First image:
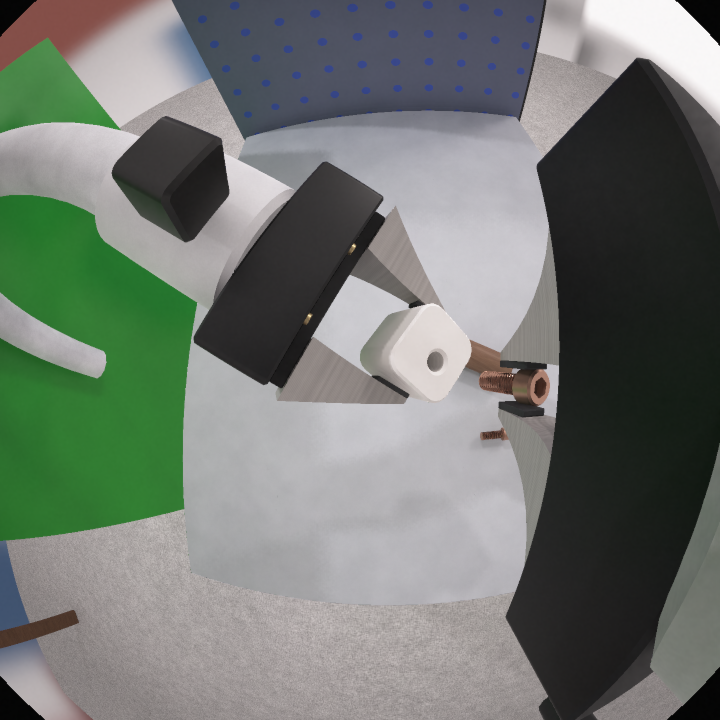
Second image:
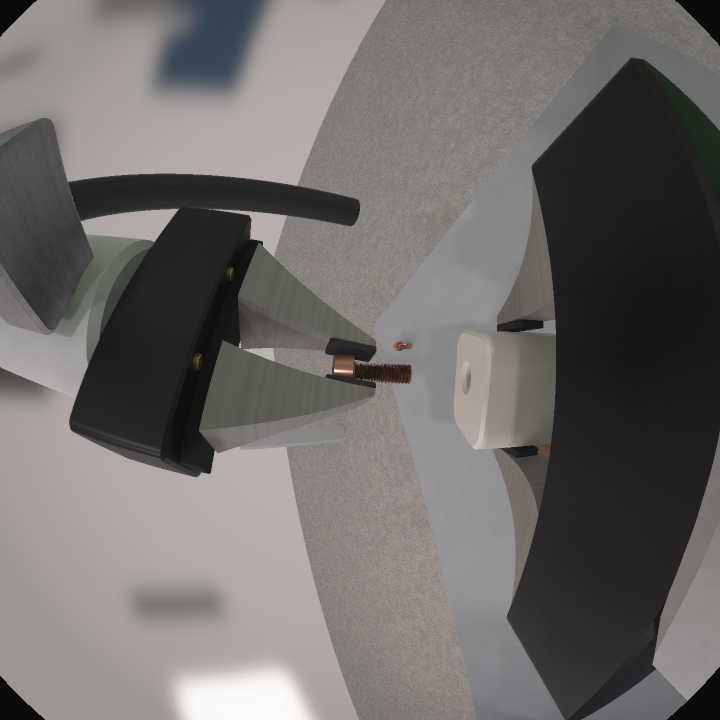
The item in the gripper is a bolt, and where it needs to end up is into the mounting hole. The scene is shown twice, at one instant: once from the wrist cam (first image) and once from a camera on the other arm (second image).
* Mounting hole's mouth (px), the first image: x=437, y=361
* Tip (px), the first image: x=485, y=380
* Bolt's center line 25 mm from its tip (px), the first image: x=531, y=386
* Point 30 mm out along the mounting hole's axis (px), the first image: x=486, y=364
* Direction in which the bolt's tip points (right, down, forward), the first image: [-0.27, -0.02, 0.96]
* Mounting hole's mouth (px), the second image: x=465, y=377
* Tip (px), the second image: x=410, y=374
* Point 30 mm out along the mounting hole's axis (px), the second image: x=378, y=377
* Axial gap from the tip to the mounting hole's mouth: 18.0 mm
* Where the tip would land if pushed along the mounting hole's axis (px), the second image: x=455, y=374
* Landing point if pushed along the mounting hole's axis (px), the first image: x=457, y=377

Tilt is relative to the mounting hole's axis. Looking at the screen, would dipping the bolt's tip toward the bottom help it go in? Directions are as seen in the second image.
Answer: No

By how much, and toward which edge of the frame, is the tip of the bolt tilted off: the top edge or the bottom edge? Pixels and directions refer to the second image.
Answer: 2° toward the bottom edge

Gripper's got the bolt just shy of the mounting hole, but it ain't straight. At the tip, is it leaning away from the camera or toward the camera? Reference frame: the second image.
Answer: Away

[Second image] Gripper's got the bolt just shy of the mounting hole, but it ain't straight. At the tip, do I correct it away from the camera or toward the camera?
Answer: Toward

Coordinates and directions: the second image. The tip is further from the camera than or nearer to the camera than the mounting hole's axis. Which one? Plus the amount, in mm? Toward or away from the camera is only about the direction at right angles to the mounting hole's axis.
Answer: Further, 13.6 mm

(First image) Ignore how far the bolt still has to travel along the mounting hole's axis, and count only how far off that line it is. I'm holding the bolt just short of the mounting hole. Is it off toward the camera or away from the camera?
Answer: It's off away from the camera.

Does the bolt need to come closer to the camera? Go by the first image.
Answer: Yes.

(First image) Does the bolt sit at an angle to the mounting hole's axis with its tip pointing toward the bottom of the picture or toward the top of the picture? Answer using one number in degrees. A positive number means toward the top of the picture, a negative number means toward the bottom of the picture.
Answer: +1
